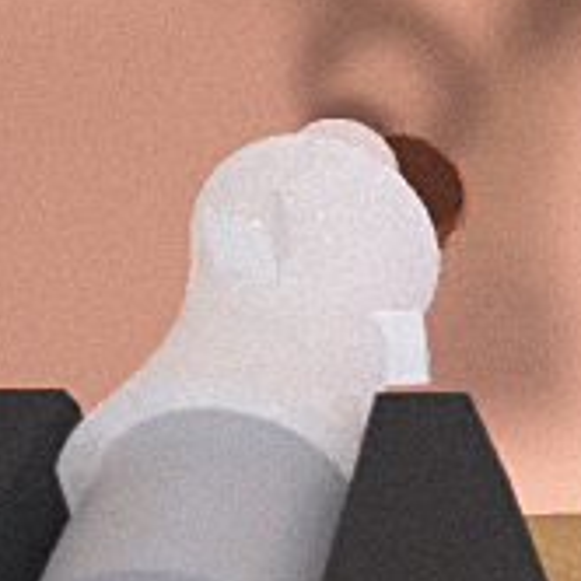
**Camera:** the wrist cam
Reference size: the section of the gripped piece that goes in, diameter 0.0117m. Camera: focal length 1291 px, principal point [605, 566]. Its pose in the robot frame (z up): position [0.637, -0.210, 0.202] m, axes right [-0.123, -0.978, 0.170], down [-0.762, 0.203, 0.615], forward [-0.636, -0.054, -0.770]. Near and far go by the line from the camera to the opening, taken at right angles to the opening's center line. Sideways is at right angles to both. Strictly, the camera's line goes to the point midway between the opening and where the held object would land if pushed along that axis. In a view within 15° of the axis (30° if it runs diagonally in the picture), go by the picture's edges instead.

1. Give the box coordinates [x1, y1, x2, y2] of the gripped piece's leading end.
[287, 119, 397, 225]

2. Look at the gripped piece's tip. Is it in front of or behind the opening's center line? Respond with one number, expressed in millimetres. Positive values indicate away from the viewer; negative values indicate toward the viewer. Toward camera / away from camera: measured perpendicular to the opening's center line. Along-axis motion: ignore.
-1.2

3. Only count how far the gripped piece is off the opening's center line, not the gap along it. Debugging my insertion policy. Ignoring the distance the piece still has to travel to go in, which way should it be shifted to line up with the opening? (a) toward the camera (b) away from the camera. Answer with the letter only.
b

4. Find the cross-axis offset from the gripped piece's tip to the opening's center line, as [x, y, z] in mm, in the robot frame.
[-4.5, -4.6, 1.0]

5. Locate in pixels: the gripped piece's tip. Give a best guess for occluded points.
[342, 173]

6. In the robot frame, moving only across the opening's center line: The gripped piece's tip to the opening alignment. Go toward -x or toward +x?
-x

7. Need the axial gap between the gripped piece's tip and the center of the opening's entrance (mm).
3.2 mm

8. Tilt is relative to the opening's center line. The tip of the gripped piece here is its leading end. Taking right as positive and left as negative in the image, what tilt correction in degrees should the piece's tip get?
2°

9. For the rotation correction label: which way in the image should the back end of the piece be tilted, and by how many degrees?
Left, 2°

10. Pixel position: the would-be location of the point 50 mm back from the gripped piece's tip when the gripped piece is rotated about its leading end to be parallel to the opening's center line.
[218, 450]

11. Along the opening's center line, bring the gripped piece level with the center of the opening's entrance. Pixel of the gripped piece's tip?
[348, 161]

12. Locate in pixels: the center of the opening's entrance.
[402, 198]

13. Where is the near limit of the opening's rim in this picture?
[424, 145]

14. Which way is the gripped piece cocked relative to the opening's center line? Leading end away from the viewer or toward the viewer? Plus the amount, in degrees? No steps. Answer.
Away, 1°

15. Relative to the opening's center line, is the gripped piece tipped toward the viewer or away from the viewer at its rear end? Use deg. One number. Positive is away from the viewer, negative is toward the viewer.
-1

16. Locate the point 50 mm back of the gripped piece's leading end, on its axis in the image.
[252, 448]

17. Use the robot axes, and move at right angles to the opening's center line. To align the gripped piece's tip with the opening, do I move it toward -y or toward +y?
-y
